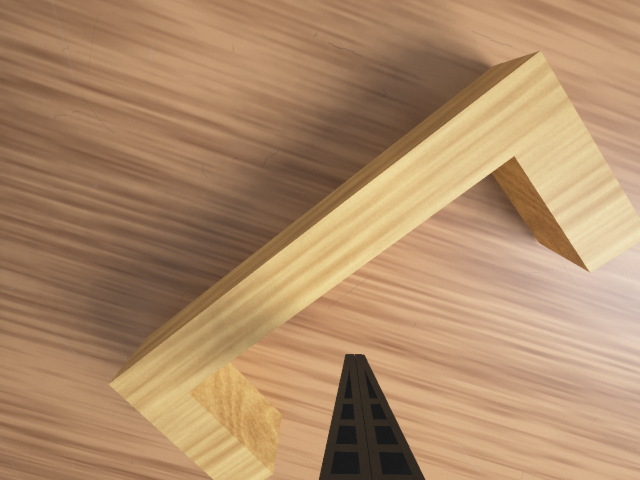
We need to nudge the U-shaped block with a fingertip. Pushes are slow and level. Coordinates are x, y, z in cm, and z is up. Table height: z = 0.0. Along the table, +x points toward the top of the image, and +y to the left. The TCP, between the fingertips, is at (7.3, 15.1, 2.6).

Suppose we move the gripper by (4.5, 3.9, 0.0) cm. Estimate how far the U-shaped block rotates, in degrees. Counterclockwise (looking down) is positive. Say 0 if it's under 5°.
-19
